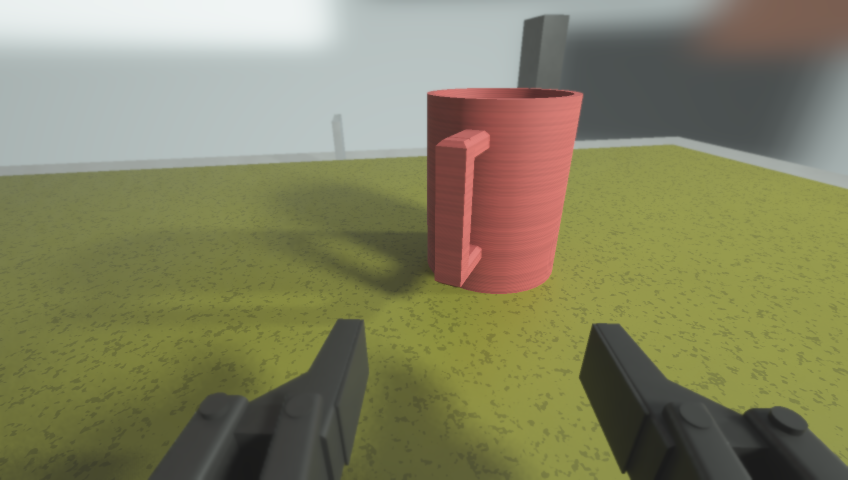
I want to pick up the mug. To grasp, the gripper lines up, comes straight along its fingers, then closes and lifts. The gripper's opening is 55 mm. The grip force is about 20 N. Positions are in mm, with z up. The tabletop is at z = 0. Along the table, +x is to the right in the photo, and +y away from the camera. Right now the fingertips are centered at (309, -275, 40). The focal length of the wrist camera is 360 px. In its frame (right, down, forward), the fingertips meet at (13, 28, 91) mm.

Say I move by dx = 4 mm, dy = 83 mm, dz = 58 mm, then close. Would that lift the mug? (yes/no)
no

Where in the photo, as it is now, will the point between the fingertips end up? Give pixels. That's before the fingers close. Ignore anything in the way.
(465, 81)

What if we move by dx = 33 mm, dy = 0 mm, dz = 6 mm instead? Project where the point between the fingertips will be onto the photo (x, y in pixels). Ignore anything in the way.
(609, 330)
